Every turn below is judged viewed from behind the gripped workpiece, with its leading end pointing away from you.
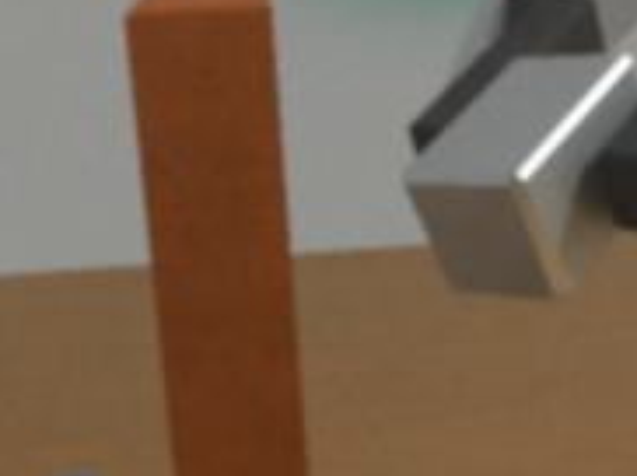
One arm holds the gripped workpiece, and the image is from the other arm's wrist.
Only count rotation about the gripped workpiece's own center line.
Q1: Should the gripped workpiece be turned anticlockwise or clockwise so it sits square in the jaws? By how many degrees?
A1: Anticlockwise, 8°
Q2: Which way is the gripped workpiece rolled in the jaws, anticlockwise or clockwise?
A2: Clockwise
